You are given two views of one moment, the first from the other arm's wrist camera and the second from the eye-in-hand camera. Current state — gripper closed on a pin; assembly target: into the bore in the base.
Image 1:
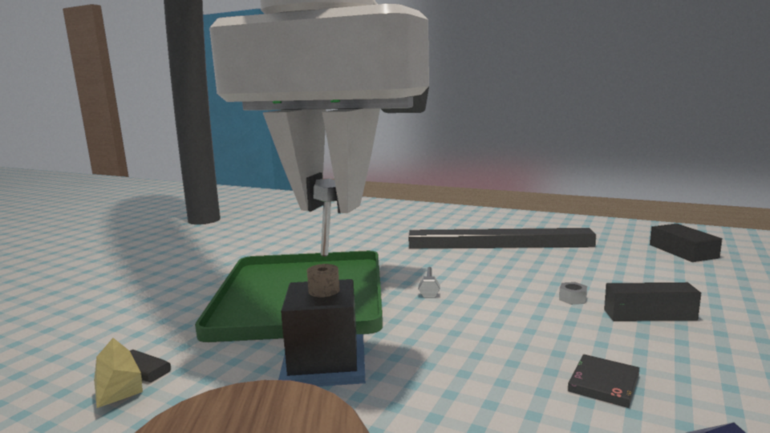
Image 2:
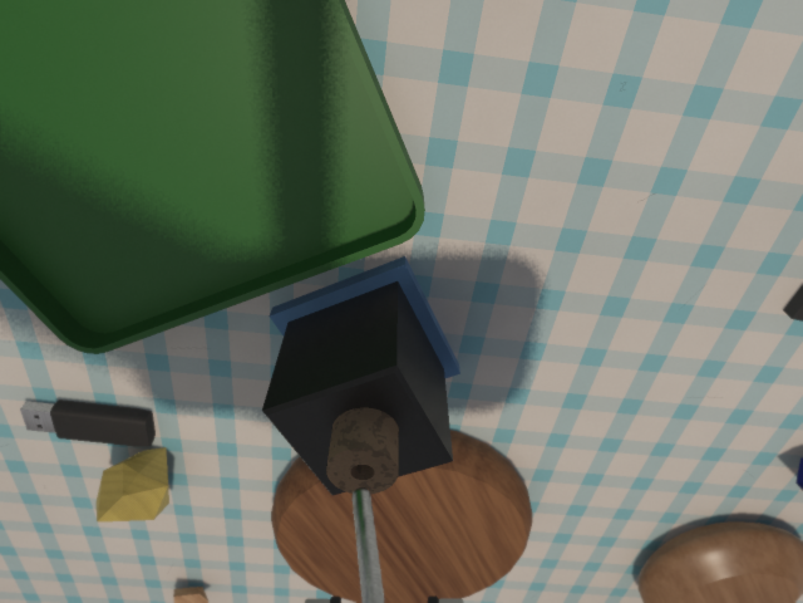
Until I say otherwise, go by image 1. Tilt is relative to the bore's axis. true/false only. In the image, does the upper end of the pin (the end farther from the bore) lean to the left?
false
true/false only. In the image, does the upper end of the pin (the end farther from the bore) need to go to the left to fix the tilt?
true
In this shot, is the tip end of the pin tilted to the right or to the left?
It's tilted to the left.
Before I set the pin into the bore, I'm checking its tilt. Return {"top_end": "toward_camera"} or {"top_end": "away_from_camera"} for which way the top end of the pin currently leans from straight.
{"top_end": "toward_camera"}
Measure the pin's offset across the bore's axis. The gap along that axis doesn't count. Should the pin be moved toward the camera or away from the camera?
toward the camera
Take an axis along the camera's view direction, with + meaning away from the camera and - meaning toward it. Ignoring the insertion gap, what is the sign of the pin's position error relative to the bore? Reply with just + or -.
+
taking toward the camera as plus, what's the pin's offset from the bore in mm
-2.7 mm
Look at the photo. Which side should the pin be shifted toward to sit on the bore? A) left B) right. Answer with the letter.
A
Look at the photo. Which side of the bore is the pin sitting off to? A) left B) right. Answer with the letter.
B
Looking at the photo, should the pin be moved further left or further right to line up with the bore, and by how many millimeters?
Further left, 1.5 mm
